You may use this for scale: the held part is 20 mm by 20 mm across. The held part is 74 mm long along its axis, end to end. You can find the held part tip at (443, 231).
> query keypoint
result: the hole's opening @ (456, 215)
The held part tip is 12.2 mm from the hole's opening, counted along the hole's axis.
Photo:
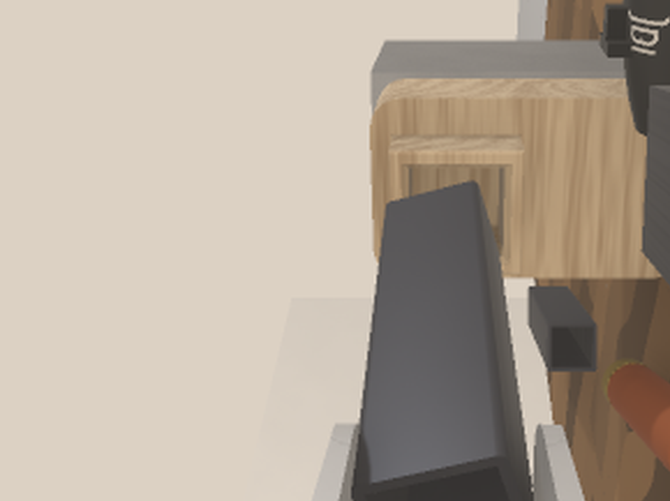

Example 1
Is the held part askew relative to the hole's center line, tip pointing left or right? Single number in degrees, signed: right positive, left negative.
-1

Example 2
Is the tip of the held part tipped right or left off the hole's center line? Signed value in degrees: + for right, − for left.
-1

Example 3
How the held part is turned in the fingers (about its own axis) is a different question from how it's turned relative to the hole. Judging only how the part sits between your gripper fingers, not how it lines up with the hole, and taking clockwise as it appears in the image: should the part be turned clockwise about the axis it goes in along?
Yes

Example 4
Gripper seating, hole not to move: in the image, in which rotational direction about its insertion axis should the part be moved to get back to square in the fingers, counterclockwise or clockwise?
Clockwise

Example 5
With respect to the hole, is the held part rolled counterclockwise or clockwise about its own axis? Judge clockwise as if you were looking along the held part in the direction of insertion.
counterclockwise

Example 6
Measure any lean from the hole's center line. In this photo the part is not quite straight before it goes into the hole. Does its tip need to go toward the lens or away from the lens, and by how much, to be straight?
Away from the lens, 7°

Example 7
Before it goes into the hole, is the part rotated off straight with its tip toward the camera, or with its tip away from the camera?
It's rotated with its tip toward the camera.

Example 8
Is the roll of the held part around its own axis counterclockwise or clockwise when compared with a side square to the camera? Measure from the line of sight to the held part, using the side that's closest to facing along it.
counterclockwise

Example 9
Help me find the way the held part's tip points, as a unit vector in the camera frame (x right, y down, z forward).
[0.00, -0.43, 0.90]

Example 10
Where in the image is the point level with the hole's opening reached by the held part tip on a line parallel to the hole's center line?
(443, 210)

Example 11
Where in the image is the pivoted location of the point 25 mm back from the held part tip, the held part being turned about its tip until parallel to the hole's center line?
(442, 286)

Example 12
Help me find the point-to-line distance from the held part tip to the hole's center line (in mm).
3.1
